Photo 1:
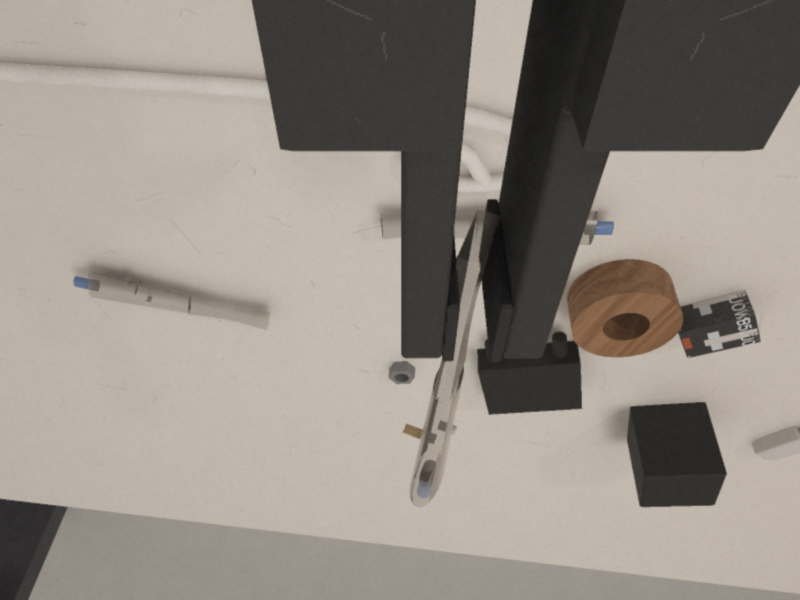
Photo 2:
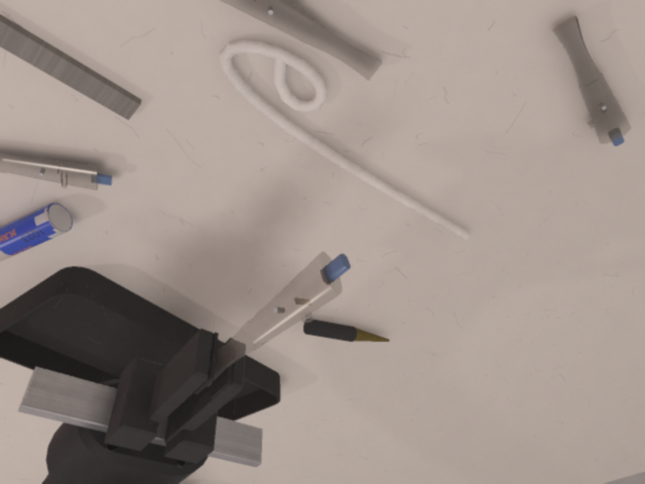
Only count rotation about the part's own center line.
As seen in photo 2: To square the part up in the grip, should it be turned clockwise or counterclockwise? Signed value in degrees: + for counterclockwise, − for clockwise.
-21
